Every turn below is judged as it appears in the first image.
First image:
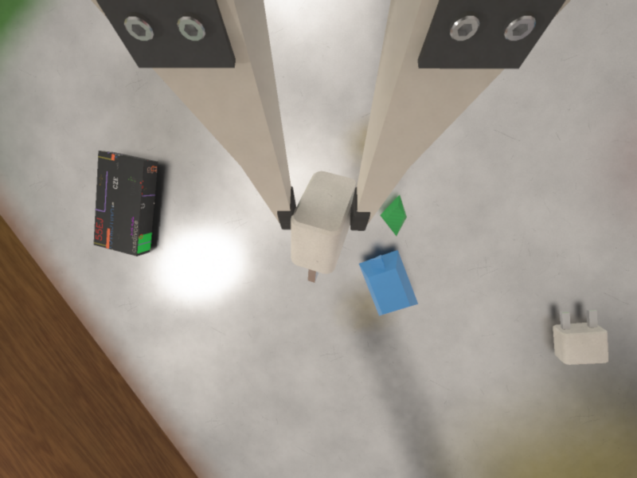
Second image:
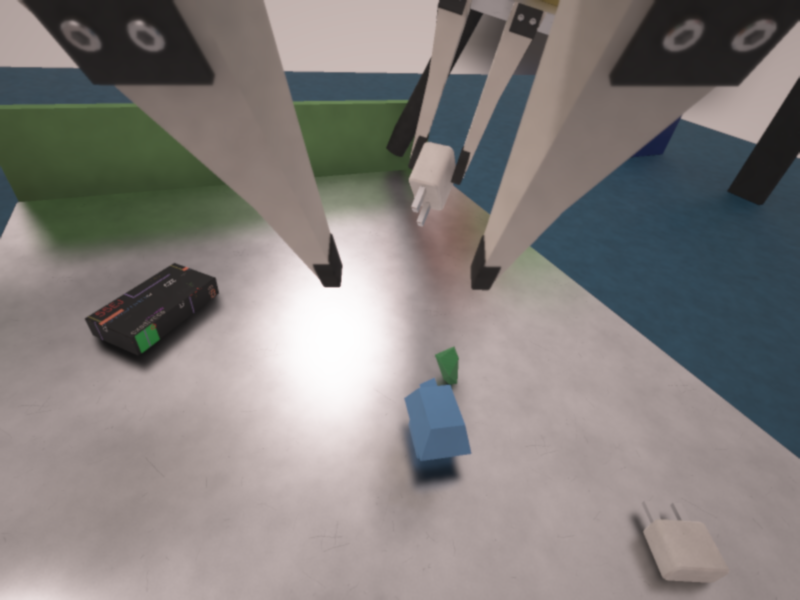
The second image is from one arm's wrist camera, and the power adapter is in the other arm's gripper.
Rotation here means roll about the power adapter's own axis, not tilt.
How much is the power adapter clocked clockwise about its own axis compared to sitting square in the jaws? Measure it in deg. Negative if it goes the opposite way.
16.6
